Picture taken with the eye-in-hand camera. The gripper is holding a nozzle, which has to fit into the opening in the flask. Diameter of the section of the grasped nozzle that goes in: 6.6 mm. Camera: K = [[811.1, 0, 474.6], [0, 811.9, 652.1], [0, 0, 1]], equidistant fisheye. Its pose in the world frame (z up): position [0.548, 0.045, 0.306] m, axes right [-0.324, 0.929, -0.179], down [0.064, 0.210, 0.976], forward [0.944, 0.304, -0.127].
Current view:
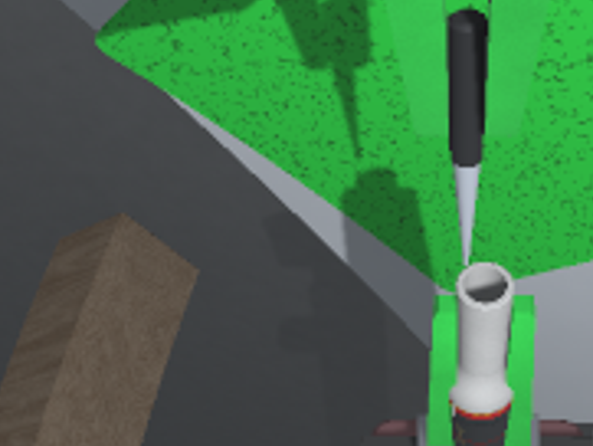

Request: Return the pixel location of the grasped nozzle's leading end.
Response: [465, 264]

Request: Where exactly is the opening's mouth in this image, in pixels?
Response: [485, 284]

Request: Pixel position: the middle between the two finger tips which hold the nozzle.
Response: [466, 124]

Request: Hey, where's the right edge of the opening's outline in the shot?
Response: [507, 285]

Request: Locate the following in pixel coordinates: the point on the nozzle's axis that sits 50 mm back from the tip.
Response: [466, 149]

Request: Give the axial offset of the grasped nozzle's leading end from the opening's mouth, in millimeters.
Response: 11.9 mm

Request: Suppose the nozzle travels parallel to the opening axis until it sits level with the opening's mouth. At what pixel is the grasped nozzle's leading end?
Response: [465, 286]

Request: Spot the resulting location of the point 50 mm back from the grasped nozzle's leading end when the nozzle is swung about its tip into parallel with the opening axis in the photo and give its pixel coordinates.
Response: [466, 149]

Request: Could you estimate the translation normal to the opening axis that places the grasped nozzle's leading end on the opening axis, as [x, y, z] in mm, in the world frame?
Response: [-1.7, 5.2, -1.6]

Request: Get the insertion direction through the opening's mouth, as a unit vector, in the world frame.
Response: [0.95, 0.31, -0.02]

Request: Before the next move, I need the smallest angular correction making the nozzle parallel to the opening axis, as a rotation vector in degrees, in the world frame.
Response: [0, 0, 0]

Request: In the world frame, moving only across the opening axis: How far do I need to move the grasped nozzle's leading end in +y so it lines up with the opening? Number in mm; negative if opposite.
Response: 5.2
